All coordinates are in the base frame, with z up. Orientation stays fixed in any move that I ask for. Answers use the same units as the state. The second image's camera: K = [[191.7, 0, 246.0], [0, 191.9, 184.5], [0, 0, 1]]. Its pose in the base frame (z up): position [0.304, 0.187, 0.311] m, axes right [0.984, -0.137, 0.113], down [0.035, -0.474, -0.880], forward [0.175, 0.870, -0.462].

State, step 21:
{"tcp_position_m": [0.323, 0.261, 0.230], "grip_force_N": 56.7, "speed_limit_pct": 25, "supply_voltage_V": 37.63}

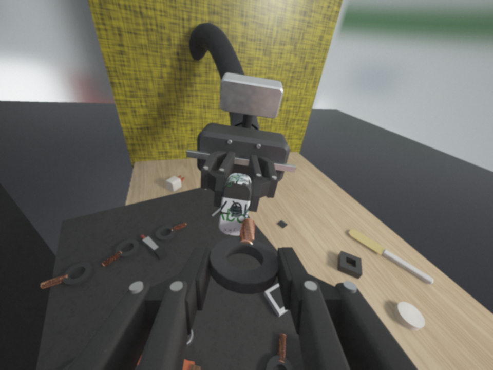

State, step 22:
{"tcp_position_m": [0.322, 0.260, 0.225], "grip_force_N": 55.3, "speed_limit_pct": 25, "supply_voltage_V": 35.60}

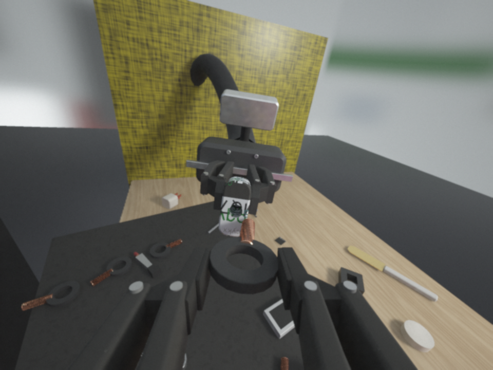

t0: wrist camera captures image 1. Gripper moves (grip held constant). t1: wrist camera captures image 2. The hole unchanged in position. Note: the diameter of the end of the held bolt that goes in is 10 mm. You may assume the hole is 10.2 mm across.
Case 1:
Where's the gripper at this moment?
[0.322, 0.260, 0.225]
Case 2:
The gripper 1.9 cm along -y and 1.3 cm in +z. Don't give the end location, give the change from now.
[0.000, -0.019, 0.013]
